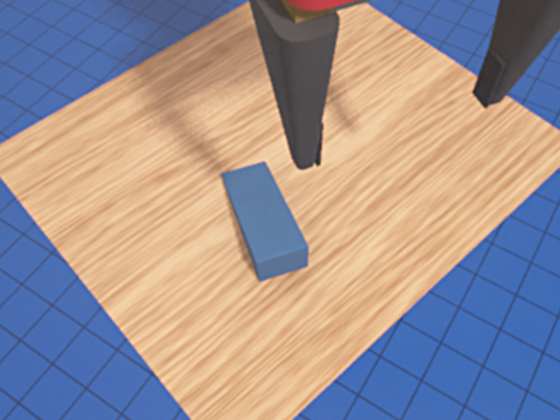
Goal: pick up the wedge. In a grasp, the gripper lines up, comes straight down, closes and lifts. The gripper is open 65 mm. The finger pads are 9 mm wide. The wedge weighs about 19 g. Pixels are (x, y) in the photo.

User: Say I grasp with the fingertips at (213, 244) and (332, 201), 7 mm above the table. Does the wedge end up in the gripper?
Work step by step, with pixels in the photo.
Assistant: Way in: clear.
The fingers overlap it by 8 mm from their tips.
Width at the pads: 25 mm
Once gripped, the pads press on it head-on.
Weight: about 19 g
Center of mass: (267, 225), 0 mm horizontally from the middle of where it's gripped
The pads can hold that.
Answer: Yes
